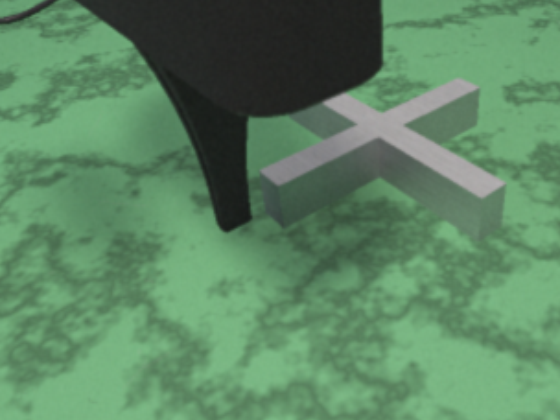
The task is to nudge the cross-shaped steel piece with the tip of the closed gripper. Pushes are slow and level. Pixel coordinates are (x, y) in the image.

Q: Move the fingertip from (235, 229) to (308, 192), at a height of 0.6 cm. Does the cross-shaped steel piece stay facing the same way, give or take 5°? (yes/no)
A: yes
